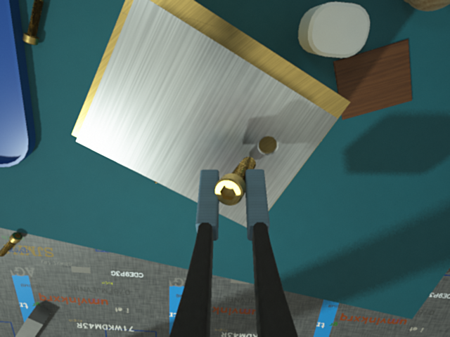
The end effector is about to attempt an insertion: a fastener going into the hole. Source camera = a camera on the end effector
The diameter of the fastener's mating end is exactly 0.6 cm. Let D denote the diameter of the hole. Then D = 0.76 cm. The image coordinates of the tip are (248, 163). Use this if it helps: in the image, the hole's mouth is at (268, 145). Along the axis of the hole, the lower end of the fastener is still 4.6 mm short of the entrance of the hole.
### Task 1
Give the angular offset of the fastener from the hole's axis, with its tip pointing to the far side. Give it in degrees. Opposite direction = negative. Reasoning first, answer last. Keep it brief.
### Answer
Tip at (248, 163)
30 mm back along its center line: (228, 192)
If it were straight, that would be at (254, 200)
The difference has a component of 12.1 px to the near side
At about 2.83 px/mm, that's 12.1 / 2.83 = 4.3 mm
Its back end leans asin(4.3 / 30) = 8° that way, so its tip points to the far side
Answer: 8

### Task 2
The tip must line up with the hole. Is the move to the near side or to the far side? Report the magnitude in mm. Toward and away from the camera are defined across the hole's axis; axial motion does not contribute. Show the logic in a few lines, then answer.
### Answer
Tip at (248, 163), hole at (268, 145)
Gap along the axis ≈ 4.6 mm
Pushed straight in, it lands at (248, 159)
Its miss has a component of 8.7 px to the far side
Scale that way ≈ 2.27 px/mm
Offset = 8.7 / 2.27 = 3.8 mm
Answer: near side, 3.8 mm

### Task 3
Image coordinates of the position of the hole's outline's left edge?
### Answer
(258, 147)

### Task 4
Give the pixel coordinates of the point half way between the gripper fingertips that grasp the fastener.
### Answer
(232, 177)

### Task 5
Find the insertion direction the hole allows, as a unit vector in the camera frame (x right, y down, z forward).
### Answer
[0.01, -0.40, 0.92]

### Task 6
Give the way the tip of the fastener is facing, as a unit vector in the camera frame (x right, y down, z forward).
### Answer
[0.28, -0.31, 0.91]
